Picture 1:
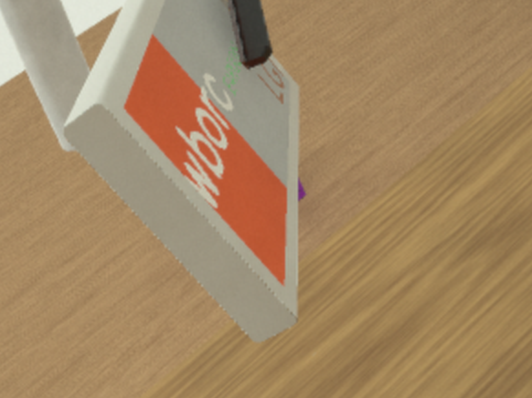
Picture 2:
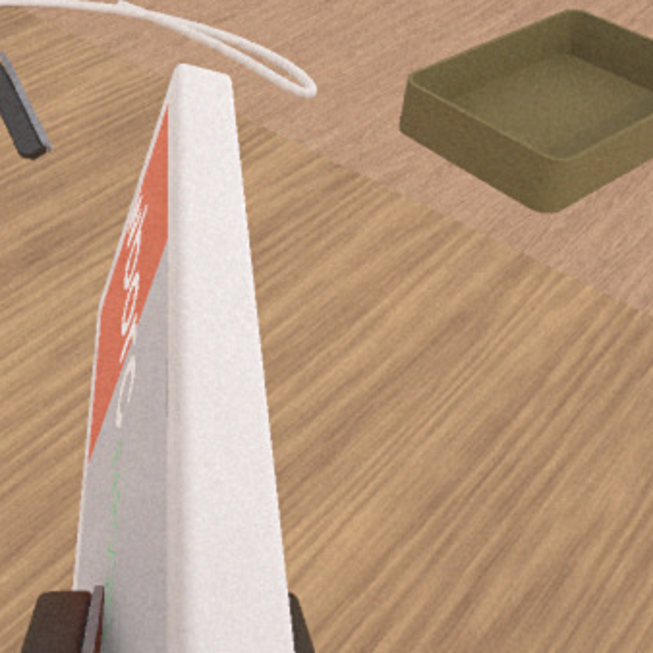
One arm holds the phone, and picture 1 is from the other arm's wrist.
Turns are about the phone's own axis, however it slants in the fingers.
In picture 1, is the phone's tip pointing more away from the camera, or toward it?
toward
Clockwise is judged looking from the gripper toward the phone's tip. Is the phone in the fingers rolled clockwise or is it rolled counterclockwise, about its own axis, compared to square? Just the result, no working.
clockwise
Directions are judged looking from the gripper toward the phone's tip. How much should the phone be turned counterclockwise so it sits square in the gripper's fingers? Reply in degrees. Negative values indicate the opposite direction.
15.9
